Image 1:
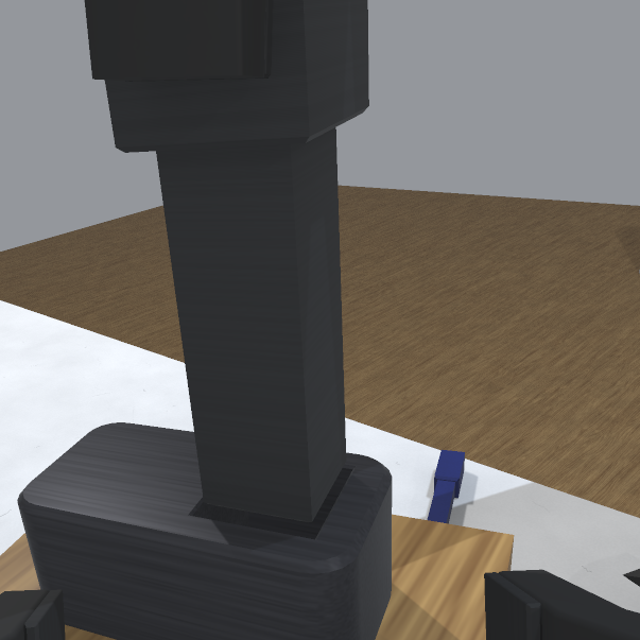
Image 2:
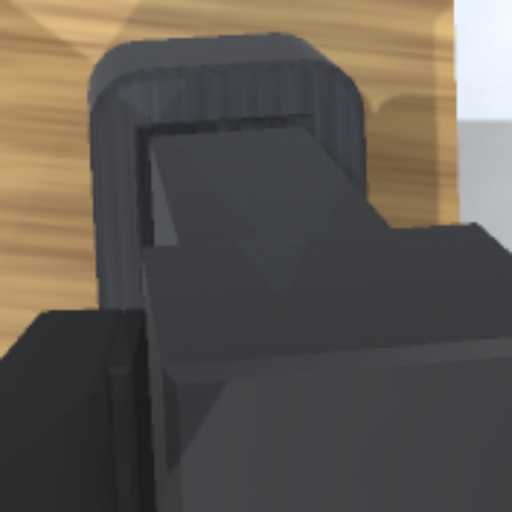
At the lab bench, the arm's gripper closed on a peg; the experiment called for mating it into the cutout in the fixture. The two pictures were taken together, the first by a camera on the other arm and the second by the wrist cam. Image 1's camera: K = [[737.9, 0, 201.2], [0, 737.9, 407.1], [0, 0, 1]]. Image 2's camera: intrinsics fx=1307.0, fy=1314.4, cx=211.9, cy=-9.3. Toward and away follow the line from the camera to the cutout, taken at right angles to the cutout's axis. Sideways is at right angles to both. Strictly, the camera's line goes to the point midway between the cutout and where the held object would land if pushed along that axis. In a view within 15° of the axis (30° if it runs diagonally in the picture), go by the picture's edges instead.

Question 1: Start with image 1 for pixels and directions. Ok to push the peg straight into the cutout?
Yes. It's lined up and straight, so guide it straight in.
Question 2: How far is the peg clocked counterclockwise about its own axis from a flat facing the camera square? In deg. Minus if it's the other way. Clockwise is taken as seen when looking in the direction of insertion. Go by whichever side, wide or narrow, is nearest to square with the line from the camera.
-23
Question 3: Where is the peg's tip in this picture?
x=277, y=485
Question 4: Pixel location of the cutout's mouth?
x=274, y=489
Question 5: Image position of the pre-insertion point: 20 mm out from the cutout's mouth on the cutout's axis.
x=267, y=406
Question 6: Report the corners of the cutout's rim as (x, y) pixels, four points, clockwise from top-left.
x=241, y=451, x=352, y=467, x=314, y=537, x=191, y=514
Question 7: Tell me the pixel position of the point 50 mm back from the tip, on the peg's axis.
x=258, y=254
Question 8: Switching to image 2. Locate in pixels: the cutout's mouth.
x=228, y=208
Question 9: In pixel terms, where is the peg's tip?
x=229, y=206
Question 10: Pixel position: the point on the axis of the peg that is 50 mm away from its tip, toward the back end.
x=281, y=320
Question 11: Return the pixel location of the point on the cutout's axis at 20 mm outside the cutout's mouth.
x=244, y=246
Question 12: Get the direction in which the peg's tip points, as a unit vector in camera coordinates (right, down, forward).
[-0.11, -0.10, 0.99]
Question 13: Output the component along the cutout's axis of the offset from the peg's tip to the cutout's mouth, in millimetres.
1 mm
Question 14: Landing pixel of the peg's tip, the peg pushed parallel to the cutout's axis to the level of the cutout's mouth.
x=228, y=204
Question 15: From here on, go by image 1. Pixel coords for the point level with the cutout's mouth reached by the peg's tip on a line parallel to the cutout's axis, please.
x=277, y=490
